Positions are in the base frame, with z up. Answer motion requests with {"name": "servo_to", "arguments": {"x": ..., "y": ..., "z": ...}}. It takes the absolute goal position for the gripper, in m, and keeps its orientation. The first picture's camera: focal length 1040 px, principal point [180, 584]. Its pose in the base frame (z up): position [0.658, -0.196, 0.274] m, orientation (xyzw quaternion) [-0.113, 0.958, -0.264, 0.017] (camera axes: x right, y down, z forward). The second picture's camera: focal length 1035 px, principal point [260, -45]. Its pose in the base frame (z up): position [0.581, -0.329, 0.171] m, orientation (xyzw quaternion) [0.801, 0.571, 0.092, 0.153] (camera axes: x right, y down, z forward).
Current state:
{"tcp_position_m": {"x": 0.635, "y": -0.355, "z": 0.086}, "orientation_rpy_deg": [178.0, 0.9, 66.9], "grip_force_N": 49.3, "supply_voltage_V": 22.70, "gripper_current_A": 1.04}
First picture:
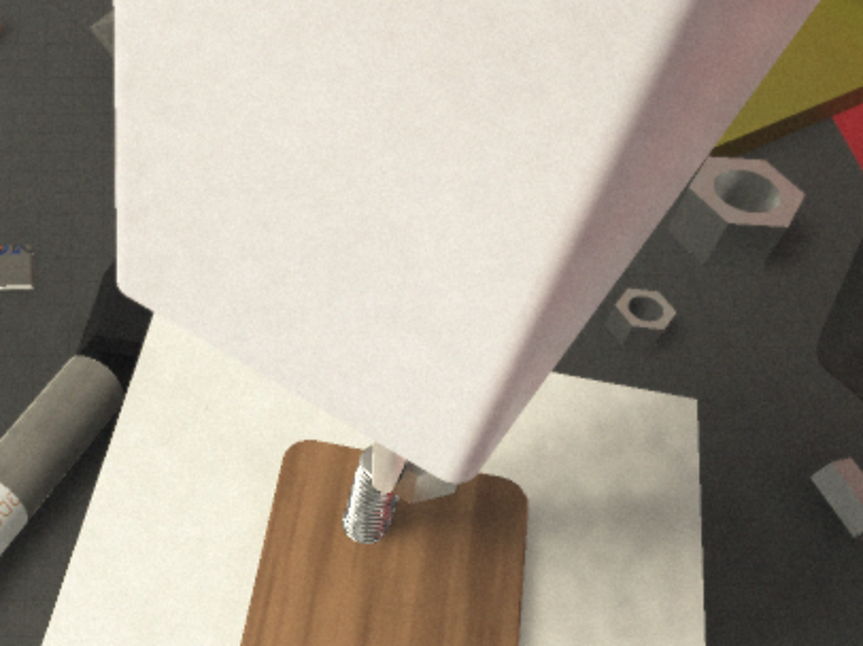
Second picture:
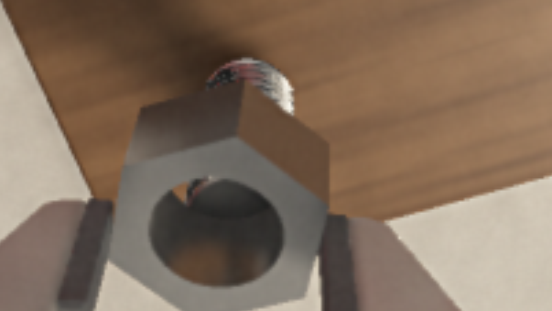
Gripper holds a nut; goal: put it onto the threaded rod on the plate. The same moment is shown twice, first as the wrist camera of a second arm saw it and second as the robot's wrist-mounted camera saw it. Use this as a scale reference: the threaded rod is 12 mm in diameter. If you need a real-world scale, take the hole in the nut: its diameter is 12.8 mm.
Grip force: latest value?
49.3 N
